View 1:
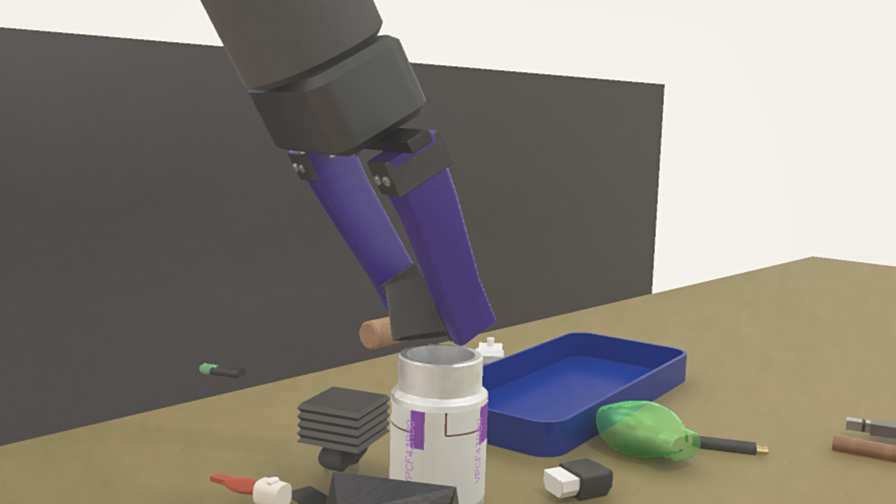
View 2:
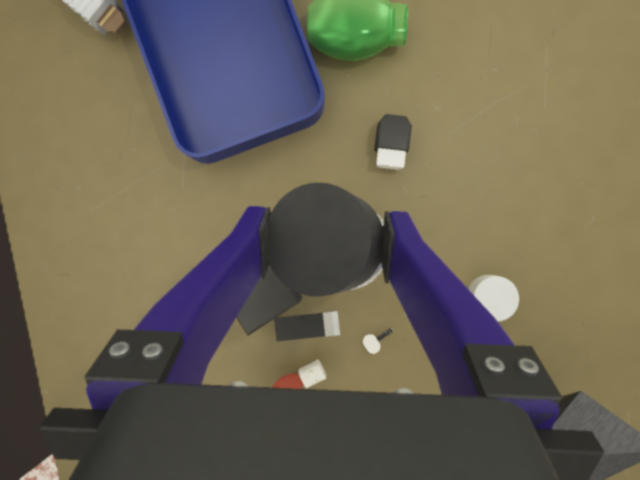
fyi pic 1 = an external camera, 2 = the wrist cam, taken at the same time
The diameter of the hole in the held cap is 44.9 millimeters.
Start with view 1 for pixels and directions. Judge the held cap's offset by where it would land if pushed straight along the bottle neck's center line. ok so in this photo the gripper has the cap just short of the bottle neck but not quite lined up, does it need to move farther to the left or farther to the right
farther to the right

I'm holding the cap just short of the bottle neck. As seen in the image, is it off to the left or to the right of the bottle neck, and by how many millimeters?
To the left, 2 mm

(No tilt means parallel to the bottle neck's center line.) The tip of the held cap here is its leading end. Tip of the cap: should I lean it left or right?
Left.

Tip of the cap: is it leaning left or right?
Right.

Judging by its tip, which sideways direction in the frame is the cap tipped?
Right

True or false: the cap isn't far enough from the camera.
False

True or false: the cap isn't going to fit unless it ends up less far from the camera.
True

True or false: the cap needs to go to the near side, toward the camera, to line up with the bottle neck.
True

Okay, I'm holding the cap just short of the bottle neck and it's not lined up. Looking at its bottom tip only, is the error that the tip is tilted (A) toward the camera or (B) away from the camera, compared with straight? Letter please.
A

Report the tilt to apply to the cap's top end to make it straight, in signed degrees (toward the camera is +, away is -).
+17.3°
